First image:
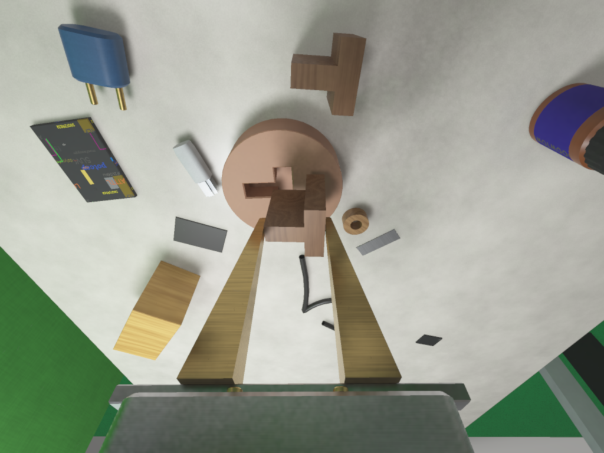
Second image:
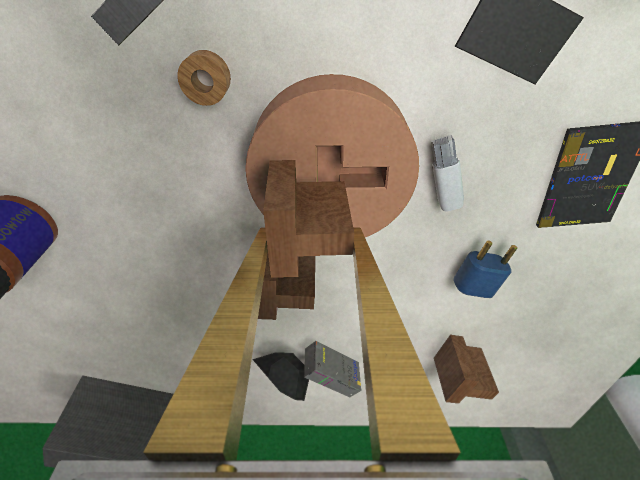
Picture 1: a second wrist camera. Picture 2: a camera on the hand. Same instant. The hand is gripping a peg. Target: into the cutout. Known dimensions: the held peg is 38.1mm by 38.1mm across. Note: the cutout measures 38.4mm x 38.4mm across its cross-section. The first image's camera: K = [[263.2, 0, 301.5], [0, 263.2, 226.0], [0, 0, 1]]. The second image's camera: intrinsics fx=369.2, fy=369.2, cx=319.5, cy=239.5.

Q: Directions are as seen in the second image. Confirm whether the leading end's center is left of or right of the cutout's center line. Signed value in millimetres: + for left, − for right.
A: +24

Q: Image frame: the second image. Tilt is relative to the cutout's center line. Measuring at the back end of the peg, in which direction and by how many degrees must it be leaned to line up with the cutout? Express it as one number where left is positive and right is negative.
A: +2.7°

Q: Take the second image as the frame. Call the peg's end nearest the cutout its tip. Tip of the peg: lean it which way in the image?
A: Right
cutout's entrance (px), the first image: x=268, y=190
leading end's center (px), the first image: x=298, y=196
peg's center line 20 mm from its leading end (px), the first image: x=296, y=212
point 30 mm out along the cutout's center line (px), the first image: x=264, y=212
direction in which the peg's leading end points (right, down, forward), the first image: [0.05, -0.62, 0.78]
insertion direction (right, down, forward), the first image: [0.00, -0.62, 0.78]
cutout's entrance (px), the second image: x=351, y=178
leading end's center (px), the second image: x=308, y=192
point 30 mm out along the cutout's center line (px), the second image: x=355, y=209
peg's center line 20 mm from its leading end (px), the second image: x=309, y=213
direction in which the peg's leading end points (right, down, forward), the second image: [-0.05, -0.63, 0.78]
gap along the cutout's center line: 12 mm
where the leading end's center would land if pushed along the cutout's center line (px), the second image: x=309, y=180
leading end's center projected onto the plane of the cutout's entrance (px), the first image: x=298, y=188

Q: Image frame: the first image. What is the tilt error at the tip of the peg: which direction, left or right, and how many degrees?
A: Right, 2.6°

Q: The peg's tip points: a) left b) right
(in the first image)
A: b
